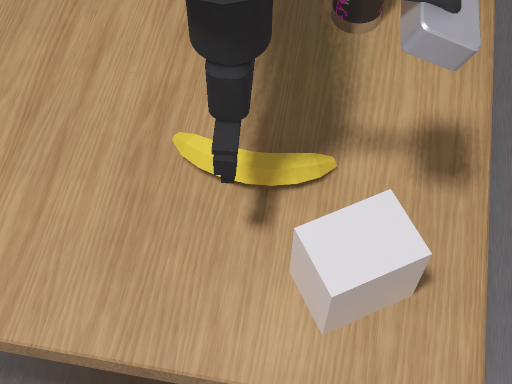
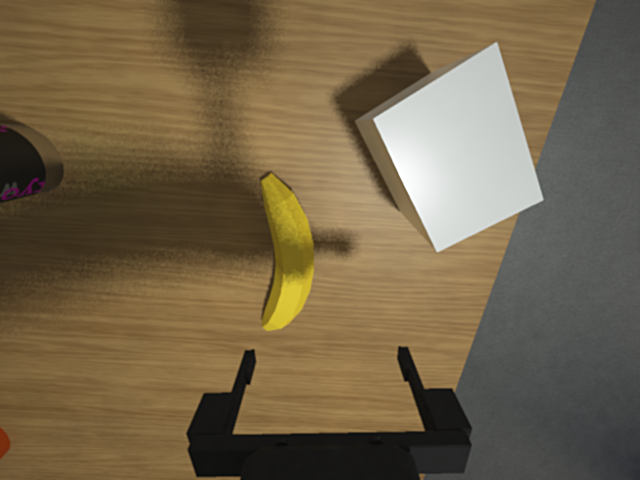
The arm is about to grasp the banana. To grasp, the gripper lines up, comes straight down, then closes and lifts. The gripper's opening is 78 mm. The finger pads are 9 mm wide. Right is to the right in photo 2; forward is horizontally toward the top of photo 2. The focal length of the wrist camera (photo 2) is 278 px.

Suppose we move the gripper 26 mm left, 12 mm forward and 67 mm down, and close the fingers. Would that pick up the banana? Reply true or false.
false

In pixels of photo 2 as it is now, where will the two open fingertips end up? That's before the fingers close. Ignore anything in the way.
(239, 275) and (341, 272)

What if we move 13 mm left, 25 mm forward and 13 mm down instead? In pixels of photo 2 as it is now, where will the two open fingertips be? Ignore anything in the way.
(234, 302) and (373, 299)

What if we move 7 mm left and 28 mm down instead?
(254, 322) and (375, 319)
